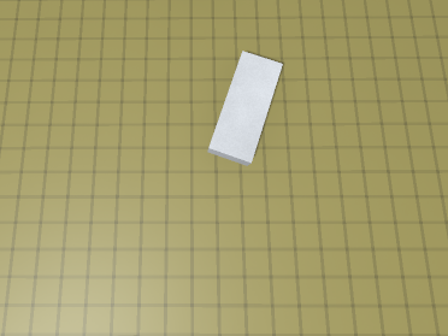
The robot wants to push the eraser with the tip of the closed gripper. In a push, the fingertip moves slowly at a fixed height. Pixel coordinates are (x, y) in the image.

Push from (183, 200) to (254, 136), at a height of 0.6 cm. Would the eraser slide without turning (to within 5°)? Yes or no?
No
